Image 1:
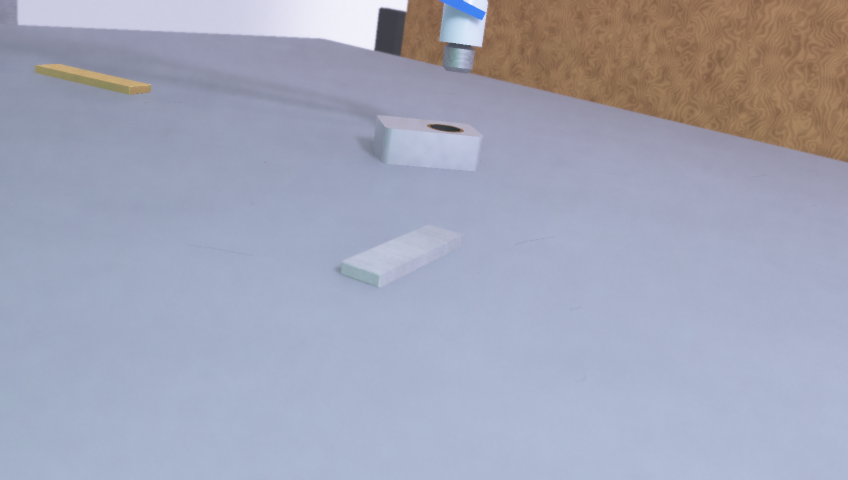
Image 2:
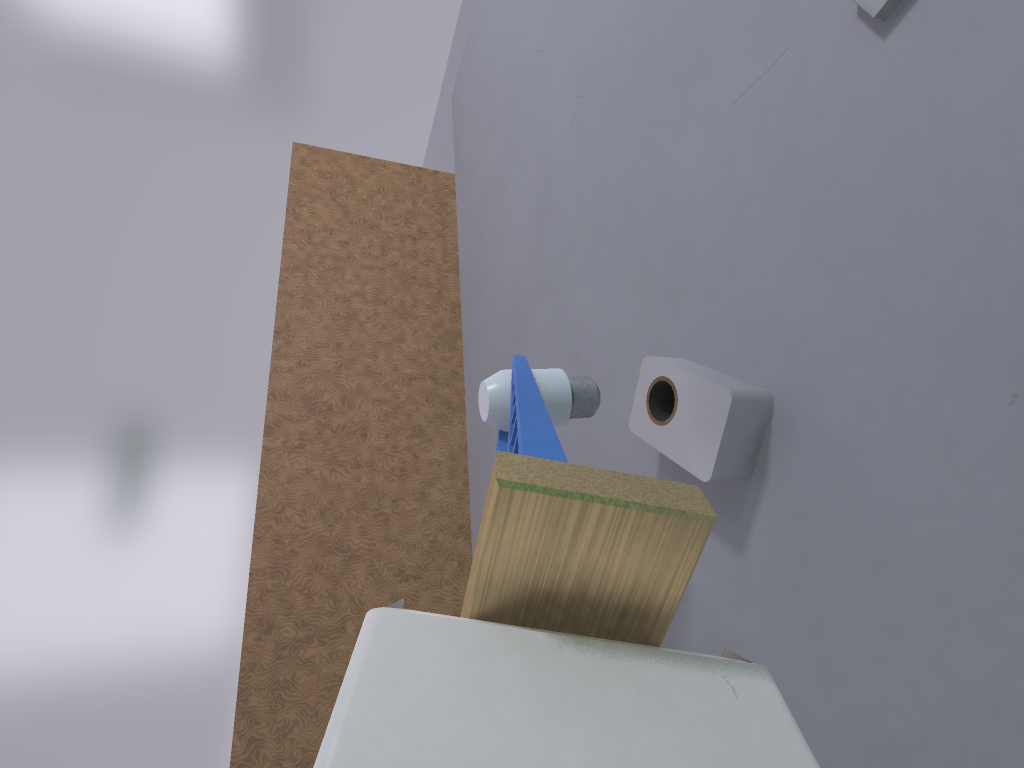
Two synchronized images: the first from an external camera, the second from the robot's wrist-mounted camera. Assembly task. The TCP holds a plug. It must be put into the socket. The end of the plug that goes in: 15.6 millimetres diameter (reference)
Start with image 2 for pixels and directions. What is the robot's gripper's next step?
Tilt the plug's tail end 5° toward the top of the picture and 2° nearer to the camera, pivoting on its leading end. Move the plug 1.5 mm nearer to the camera. Then push it straight in.
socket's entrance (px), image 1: [445, 128]
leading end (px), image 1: [456, 71]
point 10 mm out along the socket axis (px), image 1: [448, 109]
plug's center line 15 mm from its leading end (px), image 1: [460, 41]
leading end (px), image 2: [593, 396]
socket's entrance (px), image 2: [661, 400]
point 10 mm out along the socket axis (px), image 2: [639, 399]
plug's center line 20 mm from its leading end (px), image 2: [544, 398]
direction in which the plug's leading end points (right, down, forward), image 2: [0.95, -0.03, 0.31]
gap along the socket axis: 29.4 mm
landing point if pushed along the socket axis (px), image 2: [659, 399]
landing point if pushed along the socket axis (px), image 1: [448, 128]
